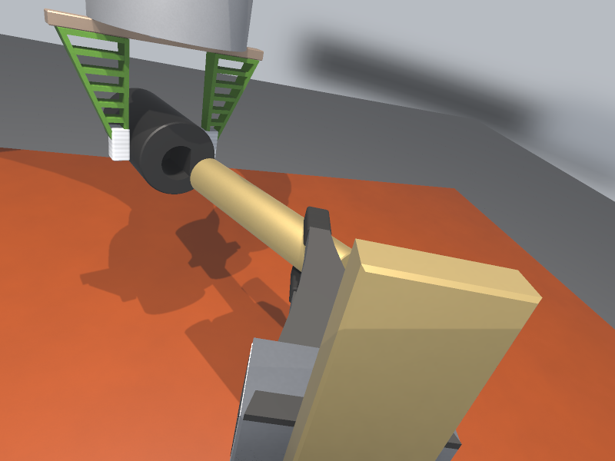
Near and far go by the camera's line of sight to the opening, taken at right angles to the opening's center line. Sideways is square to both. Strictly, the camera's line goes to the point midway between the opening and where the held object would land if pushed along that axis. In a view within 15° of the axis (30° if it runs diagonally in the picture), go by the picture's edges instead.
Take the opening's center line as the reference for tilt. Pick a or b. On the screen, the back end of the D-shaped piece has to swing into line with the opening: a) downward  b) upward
a
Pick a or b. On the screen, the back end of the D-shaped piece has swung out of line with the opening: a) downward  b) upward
b
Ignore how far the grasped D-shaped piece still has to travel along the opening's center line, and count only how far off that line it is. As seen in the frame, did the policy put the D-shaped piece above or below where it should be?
Above
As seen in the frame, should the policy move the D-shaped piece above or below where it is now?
Below
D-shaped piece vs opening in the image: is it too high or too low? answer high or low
high
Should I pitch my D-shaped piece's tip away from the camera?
Yes.
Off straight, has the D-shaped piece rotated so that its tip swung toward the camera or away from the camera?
Toward the camera
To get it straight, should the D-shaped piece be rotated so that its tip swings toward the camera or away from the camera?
Away from the camera
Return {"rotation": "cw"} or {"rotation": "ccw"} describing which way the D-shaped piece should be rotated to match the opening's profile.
{"rotation": "ccw"}
